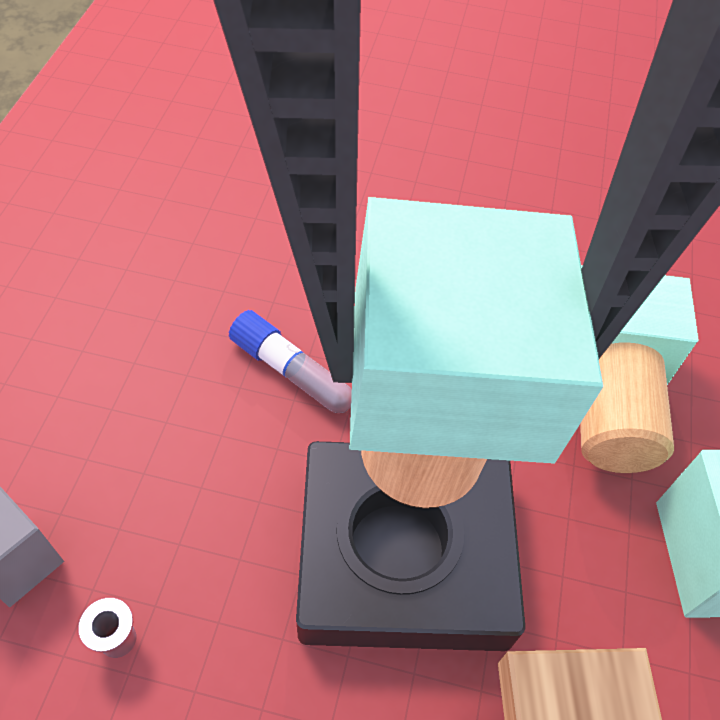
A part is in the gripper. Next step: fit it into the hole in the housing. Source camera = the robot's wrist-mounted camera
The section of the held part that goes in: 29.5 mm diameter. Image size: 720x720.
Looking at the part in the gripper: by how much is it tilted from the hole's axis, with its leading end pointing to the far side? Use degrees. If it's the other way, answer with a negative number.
-2
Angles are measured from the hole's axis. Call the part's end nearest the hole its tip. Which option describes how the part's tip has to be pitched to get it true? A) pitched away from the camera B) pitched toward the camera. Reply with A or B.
A
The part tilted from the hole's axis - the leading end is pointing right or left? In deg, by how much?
left, 3°
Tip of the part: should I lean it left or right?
Right.
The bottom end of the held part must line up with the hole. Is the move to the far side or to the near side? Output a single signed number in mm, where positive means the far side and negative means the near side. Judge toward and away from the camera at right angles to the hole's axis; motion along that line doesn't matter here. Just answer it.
4.1
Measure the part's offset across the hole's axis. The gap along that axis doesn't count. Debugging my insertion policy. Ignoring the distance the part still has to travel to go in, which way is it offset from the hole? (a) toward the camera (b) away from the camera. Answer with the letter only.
a
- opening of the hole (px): (400, 529)
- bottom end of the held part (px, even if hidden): (420, 454)
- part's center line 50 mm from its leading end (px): (462, 330)
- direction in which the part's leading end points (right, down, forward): [-0.11, 0.58, 0.81]
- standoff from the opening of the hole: 59.2 mm
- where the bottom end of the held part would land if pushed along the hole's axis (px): (400, 542)
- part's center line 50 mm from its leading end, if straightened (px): (448, 335)
